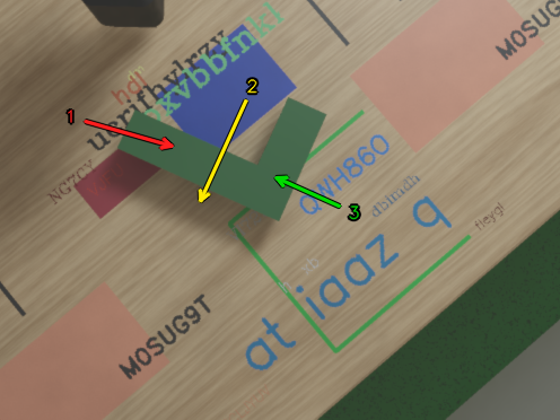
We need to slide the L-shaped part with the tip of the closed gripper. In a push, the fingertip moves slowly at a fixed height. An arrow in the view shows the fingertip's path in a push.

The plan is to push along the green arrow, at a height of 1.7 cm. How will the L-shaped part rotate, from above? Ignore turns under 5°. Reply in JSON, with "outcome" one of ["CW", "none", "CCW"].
{"outcome": "none"}
